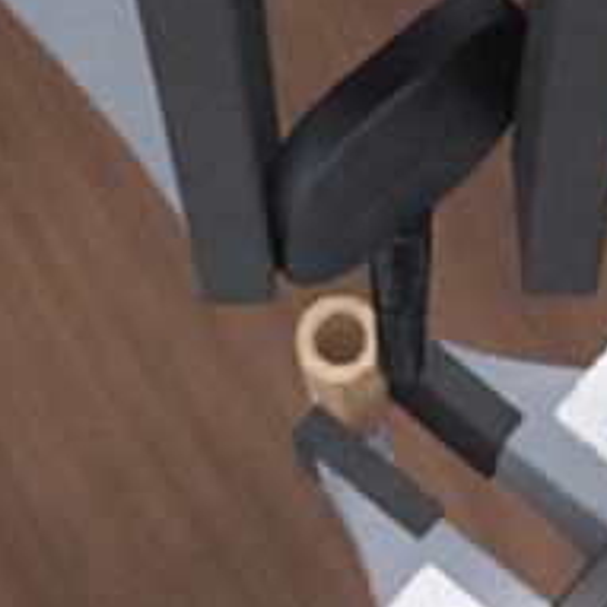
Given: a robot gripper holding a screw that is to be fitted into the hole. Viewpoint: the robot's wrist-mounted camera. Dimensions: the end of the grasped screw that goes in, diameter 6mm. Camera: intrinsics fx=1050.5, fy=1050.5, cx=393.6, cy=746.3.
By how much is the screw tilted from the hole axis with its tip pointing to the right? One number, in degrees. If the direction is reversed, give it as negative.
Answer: 0
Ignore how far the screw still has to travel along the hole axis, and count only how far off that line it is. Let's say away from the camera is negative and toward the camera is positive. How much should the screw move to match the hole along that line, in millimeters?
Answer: -9.1 mm
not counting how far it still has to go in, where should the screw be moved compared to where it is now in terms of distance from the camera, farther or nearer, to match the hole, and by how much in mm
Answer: farther, 9.1 mm
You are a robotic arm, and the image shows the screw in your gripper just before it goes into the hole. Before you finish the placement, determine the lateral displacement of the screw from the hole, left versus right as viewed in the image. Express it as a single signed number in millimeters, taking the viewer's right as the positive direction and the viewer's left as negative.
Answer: +7.1 mm
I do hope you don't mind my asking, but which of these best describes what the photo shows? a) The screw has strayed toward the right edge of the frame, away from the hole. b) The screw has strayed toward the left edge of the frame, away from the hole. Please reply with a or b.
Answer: a
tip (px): (401, 362)
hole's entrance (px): (340, 337)
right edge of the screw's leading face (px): (426, 359)
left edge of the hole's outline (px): (313, 340)
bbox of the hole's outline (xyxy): [313, 311, 367, 364]
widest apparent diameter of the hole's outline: 54 px
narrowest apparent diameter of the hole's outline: 53 px
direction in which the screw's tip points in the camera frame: [0.01, 0.04, 1.00]
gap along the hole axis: 12.0 mm
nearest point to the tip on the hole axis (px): (333, 292)
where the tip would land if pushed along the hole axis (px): (402, 401)
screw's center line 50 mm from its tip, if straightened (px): (392, 58)
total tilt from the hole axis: 1 degree
